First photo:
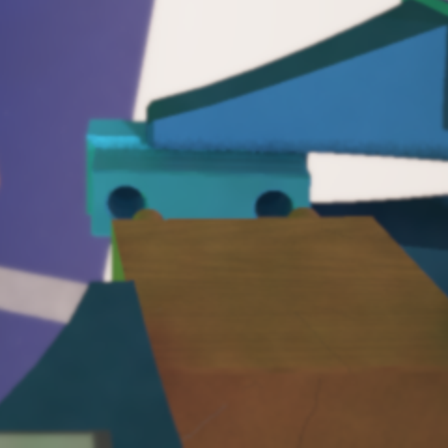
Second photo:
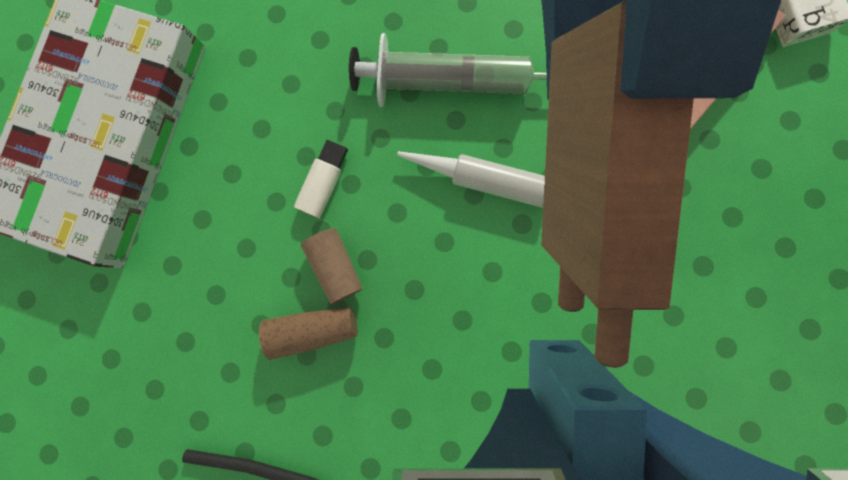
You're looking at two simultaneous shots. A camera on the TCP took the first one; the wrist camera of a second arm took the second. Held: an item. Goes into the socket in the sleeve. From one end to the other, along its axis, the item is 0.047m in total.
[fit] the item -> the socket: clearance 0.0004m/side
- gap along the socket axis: 7.1 mm
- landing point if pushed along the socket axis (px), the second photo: (586, 373)
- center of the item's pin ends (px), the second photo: (588, 332)
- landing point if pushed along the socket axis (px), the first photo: (220, 204)
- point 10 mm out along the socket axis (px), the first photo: (203, 233)
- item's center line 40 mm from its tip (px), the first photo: (305, 375)
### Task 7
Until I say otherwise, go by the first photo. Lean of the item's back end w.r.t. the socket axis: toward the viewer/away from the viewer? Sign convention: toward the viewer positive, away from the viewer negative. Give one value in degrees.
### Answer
-1
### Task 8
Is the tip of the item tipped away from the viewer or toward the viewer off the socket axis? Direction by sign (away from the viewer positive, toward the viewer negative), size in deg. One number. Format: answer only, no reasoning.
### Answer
-1
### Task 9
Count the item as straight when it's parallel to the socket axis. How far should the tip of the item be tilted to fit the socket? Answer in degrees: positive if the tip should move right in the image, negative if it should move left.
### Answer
+7°
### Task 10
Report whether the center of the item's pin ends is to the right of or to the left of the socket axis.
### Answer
right
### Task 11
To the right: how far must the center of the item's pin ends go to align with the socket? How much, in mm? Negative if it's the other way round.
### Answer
-3.1
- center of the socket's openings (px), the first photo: (199, 207)
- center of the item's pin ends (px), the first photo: (224, 222)
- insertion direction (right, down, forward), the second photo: [0.00, 0.99, 0.12]
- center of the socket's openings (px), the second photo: (578, 367)
